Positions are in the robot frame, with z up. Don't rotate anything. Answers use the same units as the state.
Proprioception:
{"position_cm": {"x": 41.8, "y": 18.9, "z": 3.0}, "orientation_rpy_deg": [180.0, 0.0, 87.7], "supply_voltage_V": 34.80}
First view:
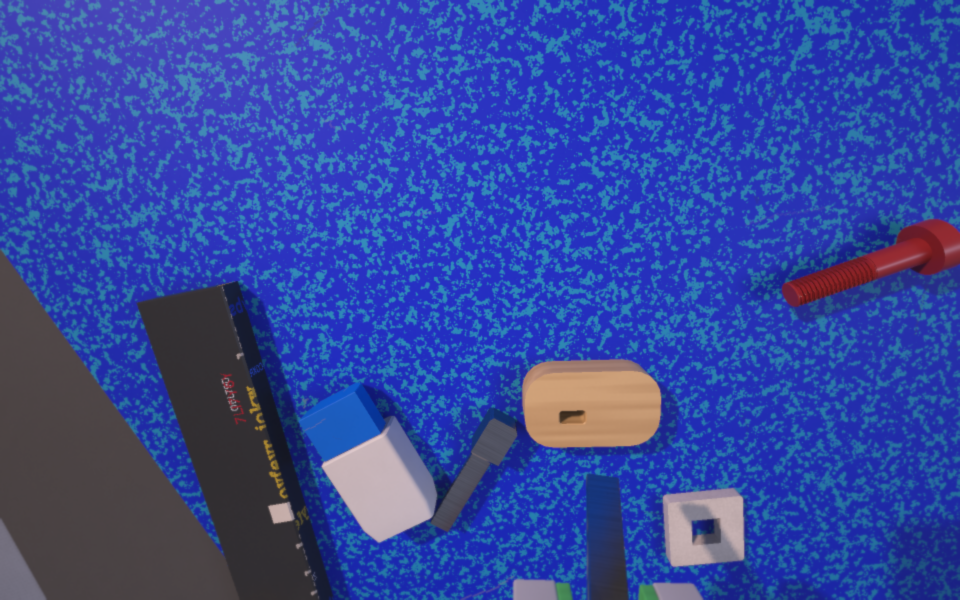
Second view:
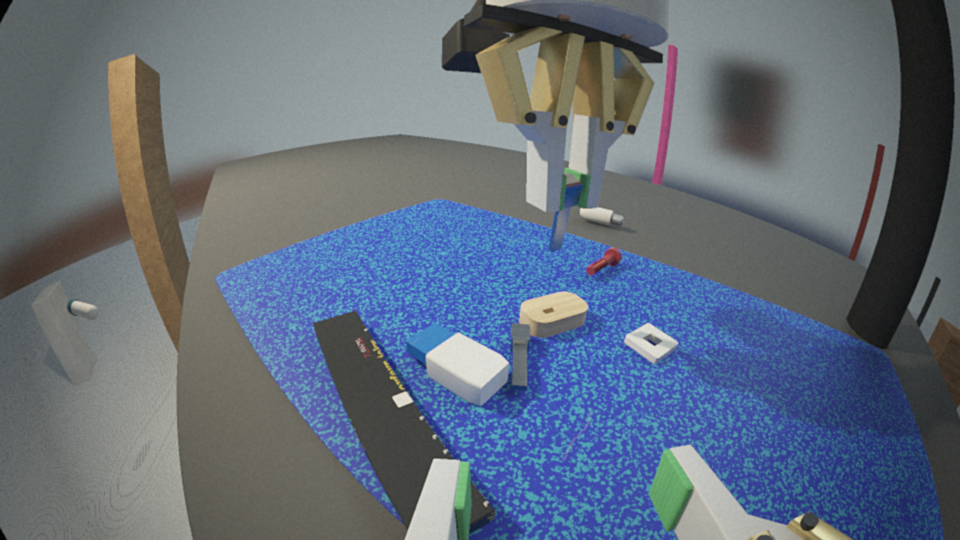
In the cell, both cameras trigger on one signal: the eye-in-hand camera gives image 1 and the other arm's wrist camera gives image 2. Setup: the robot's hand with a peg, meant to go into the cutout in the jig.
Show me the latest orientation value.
[180.0, 0.0, 87.7]
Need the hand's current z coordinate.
3.0 cm
